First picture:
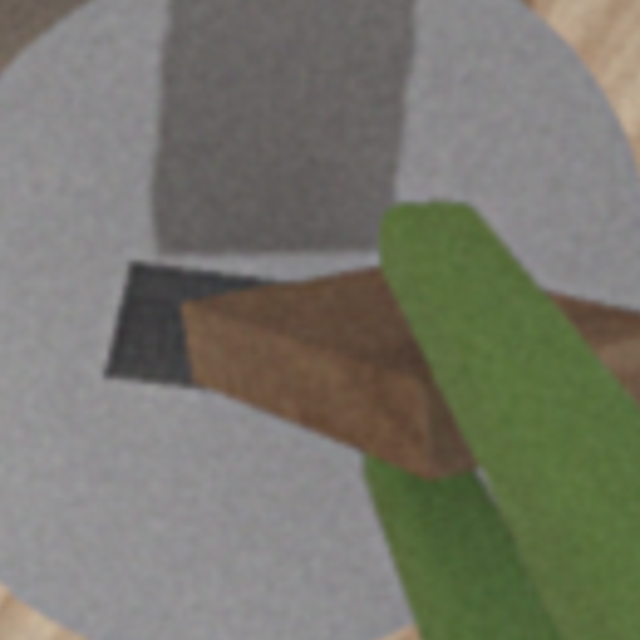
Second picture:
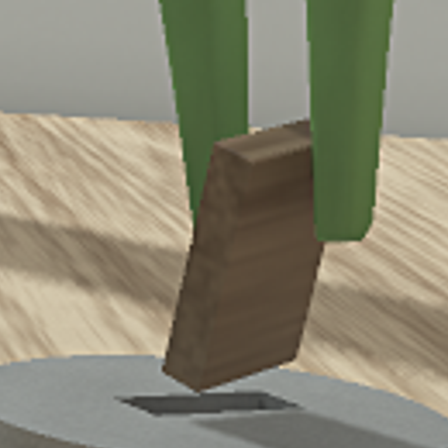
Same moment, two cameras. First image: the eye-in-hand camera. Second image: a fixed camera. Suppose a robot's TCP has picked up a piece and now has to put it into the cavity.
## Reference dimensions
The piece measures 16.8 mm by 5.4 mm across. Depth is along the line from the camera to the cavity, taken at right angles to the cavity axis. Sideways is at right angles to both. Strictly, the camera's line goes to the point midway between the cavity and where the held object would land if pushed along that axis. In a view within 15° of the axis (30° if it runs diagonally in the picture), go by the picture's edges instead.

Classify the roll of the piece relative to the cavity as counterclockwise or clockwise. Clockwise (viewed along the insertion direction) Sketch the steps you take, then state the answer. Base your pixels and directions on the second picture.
Across its tip, its midline runs from (210, 356) to (247, 378)
Matched to the cavity, that would run from (216, 355) to (242, 379)
So it's rolled about 16° counterclockwise
Answer: Counterclockwise
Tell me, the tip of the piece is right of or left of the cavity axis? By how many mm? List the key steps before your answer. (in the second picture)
Tip at (229, 367), cavity at (210, 403)
Gap along the axis ≈ 4.9 mm
Pushed straight in, it lands at (225, 410)
Its miss has a component of 15.7 px right
Scale that way ≈ 9.03 px/mm
Offset = 15.7 / 9.03 = 1.7 mm
Answer: 1.7 mm right
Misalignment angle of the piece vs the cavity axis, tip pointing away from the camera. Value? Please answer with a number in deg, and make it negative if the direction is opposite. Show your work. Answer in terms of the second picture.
If it were straight, the piece would be seen about 79° from end-on
It's seen about 64° from end-on
Its rear end leans 79 - 64 = 15° towards the camera, so its tip points away from the camera
Answer: 15
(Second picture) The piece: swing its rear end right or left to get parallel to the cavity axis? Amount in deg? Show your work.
Tip at (229, 367)
20 mm back along its center line: (268, 203)
If it were straight, that would be at (246, 188)
The difference has a component of 23.0 px right
At about 9.31 px/mm, that's 23.0 / 9.31 = 2.5 mm
Its rear end leans asin(2.5 / 20) = 7° that way, so its tip points left
Answer: 7° left
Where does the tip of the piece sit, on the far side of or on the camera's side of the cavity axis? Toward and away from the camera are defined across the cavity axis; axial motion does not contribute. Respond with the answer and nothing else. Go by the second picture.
Camera's side
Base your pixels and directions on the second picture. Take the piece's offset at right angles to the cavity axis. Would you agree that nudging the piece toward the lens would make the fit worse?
Yes
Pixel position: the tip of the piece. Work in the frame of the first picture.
(300, 320)
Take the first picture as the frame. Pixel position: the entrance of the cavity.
(253, 336)
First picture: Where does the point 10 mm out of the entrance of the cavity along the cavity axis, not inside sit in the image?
(314, 403)
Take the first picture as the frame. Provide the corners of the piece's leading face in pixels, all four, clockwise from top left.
(179, 302), (406, 258), (419, 337), (192, 383)
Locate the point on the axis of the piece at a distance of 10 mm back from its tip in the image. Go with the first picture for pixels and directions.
(382, 345)
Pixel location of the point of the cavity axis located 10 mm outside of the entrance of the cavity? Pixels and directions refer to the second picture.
(218, 315)
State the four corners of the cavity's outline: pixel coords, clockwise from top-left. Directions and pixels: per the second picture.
(112, 398), (260, 390), (306, 408), (156, 416)
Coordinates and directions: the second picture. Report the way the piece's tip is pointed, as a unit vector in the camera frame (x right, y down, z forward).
[-0.16, 0.88, 0.45]
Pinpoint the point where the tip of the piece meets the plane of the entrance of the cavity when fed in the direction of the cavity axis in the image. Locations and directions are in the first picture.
(271, 290)
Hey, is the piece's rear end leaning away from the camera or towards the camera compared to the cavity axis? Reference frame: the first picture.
Towards
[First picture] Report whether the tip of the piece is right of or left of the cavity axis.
Right
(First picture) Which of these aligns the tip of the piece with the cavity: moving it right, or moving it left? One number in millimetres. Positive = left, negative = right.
3.1
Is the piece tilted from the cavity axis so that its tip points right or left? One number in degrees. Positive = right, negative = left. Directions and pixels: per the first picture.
-15
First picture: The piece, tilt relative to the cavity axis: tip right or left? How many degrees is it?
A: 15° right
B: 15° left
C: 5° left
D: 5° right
B
